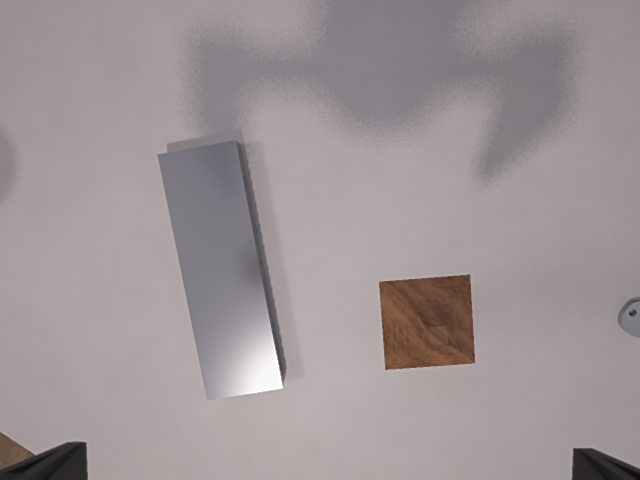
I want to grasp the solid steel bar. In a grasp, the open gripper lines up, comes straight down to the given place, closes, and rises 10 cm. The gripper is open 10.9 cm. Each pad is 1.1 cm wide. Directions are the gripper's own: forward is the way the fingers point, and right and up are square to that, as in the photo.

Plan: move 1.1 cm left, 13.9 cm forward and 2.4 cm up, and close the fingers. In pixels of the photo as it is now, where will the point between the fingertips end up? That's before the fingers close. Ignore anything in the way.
(308, 271)

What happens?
A finger hits the solid steel bar on the way in.

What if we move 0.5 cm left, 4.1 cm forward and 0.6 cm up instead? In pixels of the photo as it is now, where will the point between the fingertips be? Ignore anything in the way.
(312, 373)

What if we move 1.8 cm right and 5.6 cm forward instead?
(377, 374)

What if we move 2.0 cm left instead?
(240, 467)

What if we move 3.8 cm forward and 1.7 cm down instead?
(327, 447)

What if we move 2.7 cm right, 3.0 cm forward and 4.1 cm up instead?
(422, 270)
